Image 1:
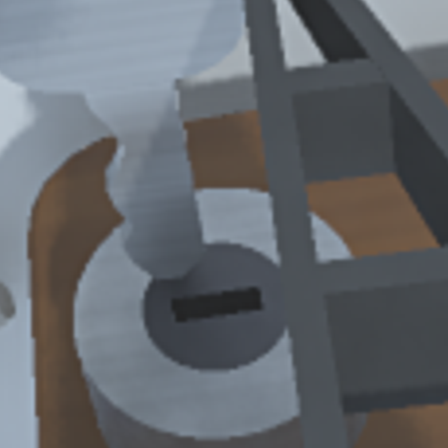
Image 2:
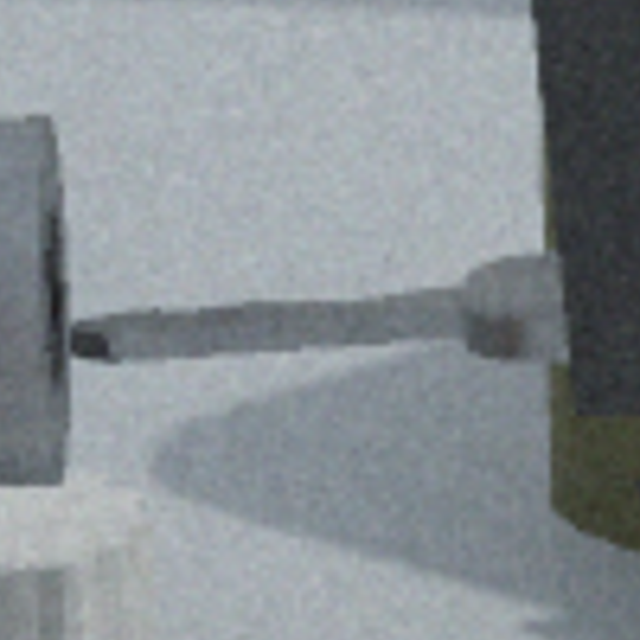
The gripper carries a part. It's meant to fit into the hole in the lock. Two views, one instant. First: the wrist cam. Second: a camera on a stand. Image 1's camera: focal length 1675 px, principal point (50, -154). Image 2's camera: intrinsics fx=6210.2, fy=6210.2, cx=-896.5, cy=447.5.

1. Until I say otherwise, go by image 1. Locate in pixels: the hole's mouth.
(216, 304)
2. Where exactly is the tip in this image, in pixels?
(167, 268)
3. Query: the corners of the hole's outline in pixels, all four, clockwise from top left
(171, 299), (259, 286), (263, 309), (174, 323)
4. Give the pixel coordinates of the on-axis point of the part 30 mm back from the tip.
(119, 53)
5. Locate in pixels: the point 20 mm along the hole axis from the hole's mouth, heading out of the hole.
(188, 159)
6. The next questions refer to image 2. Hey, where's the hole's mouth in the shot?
(54, 300)
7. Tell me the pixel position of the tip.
(72, 339)
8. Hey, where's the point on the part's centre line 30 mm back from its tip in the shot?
(496, 308)
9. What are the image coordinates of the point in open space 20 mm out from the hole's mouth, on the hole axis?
(339, 290)
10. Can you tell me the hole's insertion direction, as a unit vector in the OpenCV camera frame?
[-0.97, 0.03, 0.23]
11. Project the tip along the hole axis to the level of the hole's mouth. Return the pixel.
(61, 340)
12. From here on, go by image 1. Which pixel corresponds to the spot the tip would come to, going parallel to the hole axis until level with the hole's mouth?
(168, 273)
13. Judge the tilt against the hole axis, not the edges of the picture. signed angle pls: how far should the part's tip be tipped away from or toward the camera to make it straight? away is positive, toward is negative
-2°
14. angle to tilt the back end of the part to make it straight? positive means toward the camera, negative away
-2°
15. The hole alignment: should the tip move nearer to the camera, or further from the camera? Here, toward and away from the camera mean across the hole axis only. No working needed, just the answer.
Nearer
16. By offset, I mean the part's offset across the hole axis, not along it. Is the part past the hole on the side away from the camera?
Yes
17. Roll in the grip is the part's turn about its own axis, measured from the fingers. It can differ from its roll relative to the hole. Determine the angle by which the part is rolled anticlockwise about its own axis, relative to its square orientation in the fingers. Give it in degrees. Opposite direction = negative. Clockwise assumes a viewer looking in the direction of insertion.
0
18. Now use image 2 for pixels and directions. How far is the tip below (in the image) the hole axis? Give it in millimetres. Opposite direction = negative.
3
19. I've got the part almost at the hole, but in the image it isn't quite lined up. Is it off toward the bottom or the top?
bottom
